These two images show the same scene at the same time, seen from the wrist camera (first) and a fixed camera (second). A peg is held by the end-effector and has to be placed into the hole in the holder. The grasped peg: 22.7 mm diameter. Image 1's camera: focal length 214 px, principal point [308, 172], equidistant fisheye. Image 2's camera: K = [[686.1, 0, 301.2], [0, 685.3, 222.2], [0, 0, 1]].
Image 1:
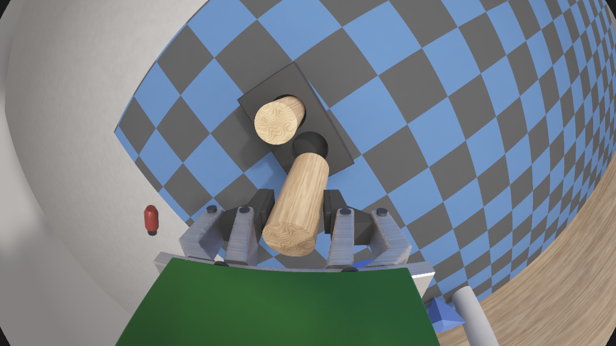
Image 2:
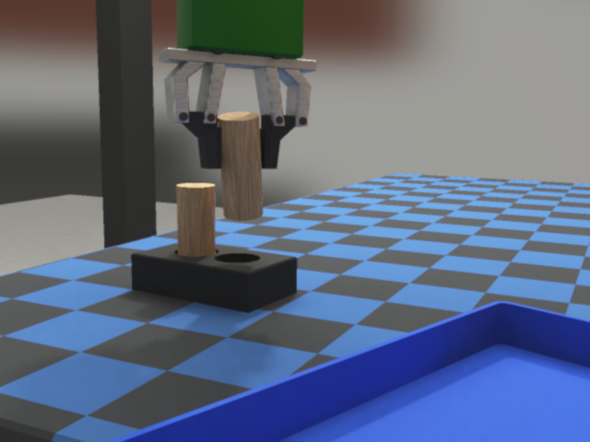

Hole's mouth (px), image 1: [309, 149]
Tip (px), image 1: [310, 169]
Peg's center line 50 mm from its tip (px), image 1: [292, 228]
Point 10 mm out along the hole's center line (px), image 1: [309, 153]
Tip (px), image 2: [243, 213]
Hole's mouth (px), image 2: [237, 257]
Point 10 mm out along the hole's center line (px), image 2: [237, 241]
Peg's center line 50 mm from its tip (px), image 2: [239, 128]
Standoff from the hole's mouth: 26.7 mm
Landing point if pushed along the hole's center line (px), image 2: [243, 259]
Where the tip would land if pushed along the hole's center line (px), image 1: [312, 155]
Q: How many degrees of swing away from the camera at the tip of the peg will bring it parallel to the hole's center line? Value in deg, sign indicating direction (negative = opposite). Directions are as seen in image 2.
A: -11
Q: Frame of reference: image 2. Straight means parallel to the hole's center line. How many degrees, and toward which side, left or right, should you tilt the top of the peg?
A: 3 degrees, right
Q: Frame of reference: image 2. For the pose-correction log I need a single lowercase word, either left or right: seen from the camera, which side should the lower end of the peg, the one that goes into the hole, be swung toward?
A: left
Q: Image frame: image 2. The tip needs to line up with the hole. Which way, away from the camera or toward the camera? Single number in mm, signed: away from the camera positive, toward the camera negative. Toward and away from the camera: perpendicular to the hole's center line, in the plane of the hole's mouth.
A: 3.4
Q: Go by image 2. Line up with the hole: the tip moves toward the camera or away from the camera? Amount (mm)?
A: Away, 3.4 mm
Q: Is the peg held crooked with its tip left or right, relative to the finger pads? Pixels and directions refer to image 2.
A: Right
